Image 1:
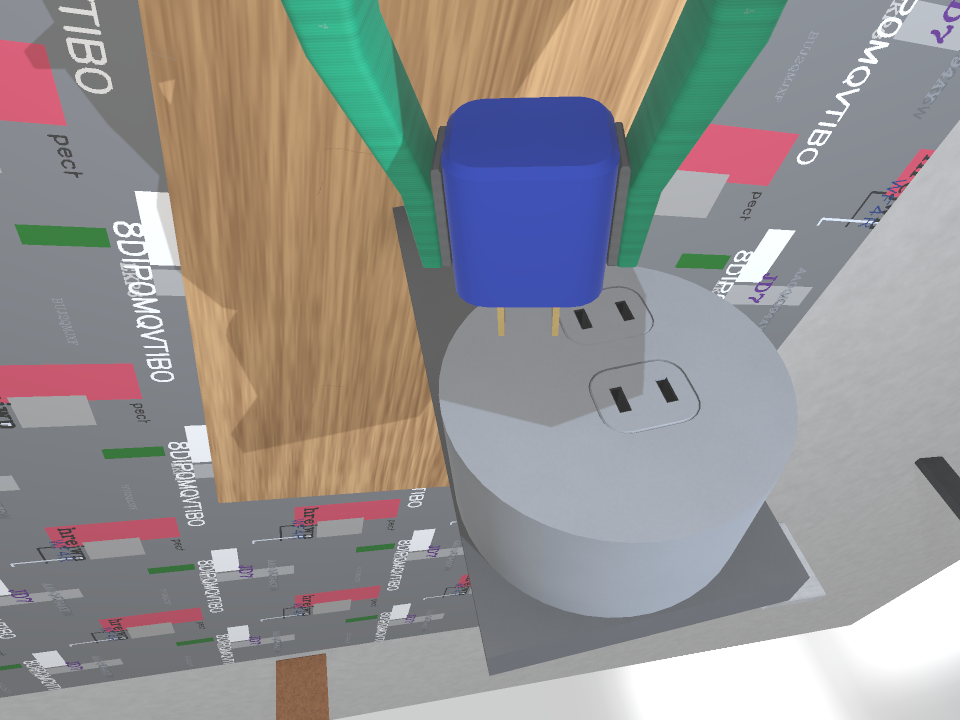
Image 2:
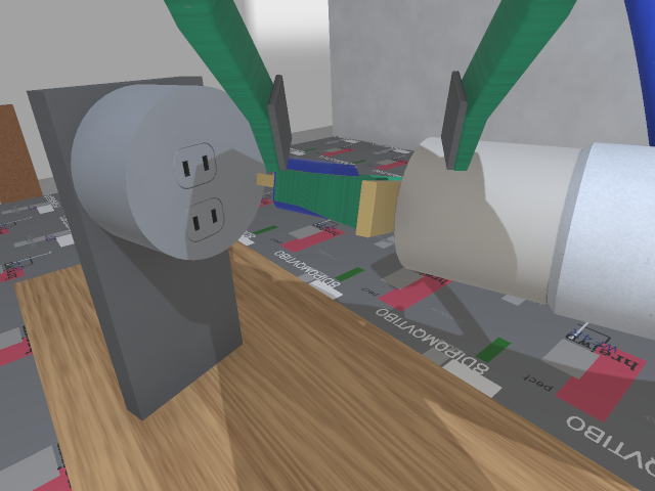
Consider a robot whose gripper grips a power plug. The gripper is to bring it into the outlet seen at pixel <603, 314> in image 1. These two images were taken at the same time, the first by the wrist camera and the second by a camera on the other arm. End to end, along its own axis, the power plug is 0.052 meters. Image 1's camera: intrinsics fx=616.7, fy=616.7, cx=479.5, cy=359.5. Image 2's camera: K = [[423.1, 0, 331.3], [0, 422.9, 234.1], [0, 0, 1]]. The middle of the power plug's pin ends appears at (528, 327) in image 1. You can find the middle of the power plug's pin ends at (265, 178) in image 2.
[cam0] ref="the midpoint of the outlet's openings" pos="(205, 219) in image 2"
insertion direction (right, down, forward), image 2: [-0.83, -0.20, 0.52]
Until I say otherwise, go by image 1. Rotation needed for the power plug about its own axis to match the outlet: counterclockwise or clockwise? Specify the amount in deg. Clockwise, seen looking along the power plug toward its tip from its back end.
counterclockwise, 15°
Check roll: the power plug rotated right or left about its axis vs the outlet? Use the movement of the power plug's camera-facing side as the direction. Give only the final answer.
left
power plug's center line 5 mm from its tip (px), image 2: (271, 179)
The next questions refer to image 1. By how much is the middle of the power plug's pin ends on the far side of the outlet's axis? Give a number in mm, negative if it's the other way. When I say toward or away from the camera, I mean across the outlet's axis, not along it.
-27.5
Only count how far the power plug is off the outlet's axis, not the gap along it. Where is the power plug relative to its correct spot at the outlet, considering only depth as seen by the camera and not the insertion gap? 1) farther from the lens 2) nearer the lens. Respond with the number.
2
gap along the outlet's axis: 21.4 mm
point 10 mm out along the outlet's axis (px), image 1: (607, 289)
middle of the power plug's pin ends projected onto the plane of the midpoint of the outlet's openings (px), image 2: (237, 173)
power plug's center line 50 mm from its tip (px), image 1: (529, 137)
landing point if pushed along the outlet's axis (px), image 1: (527, 382)
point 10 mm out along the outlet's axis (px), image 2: (217, 222)
